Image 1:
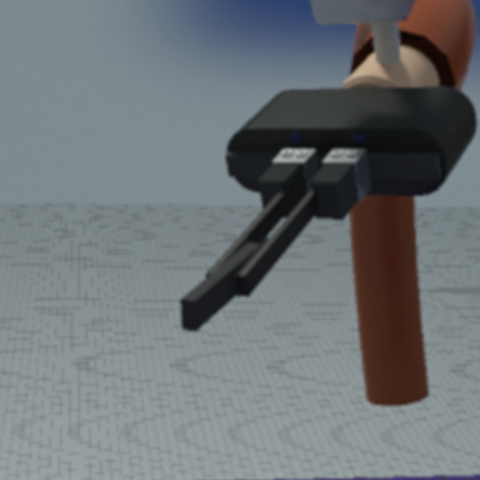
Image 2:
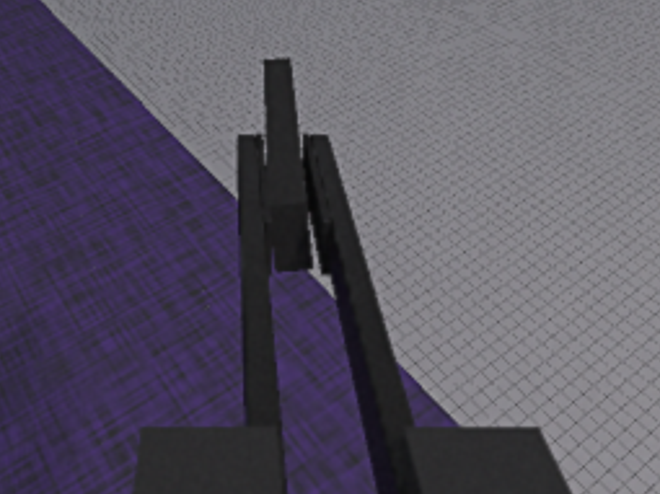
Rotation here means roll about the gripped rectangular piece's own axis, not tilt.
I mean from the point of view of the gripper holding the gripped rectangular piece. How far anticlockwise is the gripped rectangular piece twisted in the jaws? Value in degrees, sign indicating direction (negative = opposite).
7
